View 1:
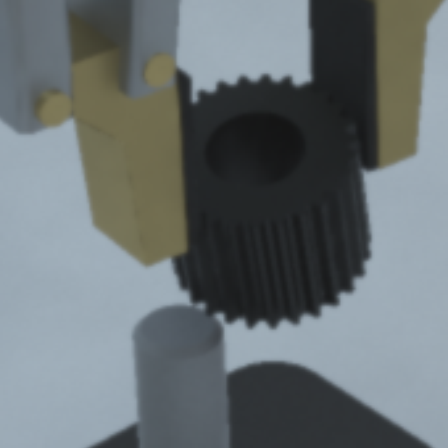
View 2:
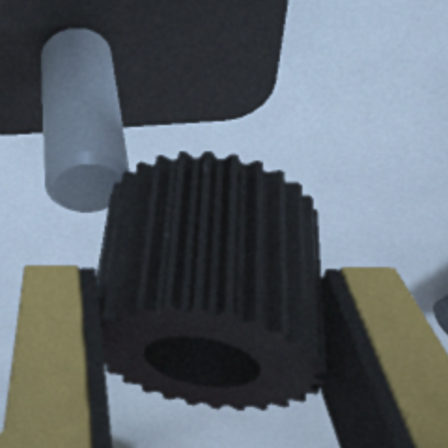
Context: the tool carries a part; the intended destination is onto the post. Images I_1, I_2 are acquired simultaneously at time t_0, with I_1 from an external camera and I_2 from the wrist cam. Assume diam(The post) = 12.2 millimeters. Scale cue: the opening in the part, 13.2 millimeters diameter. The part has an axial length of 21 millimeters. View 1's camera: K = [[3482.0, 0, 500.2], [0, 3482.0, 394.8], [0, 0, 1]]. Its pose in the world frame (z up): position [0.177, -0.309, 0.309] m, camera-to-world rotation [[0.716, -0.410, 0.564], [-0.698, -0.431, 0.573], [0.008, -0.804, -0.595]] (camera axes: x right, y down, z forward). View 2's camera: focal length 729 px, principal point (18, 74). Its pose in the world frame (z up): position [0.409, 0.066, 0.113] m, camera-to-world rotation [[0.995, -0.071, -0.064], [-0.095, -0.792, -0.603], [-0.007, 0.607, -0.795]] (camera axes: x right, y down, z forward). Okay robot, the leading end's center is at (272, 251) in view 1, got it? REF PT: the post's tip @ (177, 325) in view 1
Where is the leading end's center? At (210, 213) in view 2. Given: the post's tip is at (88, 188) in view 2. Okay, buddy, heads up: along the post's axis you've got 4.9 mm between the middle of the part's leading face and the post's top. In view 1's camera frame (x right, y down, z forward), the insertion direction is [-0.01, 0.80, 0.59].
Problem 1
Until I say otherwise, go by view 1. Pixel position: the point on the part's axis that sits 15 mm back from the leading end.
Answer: (259, 177)
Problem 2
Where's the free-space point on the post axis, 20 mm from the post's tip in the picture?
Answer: (170, 199)
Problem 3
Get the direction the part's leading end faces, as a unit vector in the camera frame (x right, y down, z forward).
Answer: [0.06, 0.61, 0.79]
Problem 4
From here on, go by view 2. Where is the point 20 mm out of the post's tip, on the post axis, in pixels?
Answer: (99, 311)
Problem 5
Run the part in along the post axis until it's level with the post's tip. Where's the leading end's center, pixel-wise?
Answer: (202, 186)
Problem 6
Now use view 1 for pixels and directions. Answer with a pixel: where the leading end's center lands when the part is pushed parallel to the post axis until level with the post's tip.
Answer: (273, 281)
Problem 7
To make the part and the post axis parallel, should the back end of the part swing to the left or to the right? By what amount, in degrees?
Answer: 5° right
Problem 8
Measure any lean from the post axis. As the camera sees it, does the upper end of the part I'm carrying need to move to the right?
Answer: Yes
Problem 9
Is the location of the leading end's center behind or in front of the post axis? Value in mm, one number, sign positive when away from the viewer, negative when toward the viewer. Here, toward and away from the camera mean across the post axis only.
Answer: 9.3
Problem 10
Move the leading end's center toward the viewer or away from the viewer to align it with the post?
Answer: toward
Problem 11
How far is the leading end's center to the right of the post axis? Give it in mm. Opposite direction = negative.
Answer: 13.1
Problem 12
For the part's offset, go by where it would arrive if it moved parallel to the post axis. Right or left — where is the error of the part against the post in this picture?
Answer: Right
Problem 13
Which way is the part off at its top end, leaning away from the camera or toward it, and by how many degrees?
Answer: Toward the camera, 15°
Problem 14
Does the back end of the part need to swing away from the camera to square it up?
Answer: Yes
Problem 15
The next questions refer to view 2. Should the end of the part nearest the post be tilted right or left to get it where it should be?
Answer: left
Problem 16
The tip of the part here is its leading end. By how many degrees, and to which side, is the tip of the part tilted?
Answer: 14° to the right
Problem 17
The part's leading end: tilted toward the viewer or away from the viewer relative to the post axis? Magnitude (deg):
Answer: 7° toward
